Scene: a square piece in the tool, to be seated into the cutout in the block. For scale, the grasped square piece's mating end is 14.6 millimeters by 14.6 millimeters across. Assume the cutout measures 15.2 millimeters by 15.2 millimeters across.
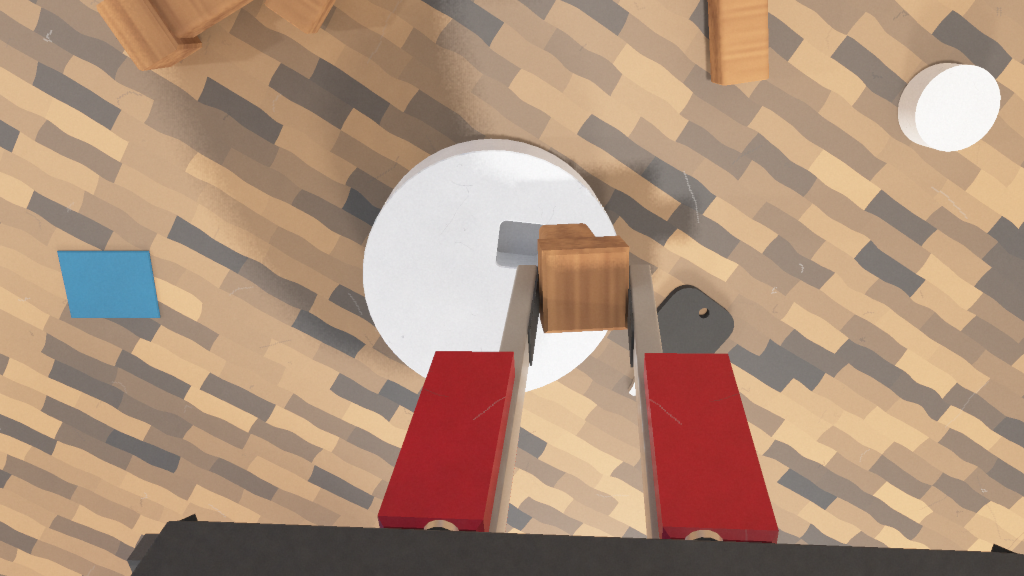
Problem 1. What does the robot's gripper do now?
Tilt the square piece's back end 2 degrees to the left and 4 degrees away from the viewer, pivoting on its tip. Turn it 9 degrees clockwise, as seen from its back end. Move the square piece 0.013 m to the left and 0.002 m away from the viewer. Then push it straight in.

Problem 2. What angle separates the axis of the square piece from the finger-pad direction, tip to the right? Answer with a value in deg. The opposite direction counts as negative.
-9
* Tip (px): [563, 248]
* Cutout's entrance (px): [521, 245]
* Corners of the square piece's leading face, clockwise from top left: [538, 224], [588, 222], [588, 270], [539, 273]
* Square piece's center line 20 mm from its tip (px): [572, 264]
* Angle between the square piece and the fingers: 15 degrees
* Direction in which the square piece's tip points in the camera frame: [-0.05, -0.28, 0.96]
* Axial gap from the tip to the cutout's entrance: 0.017 m
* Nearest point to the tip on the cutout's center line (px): [523, 262]
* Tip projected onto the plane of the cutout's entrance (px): [558, 232]
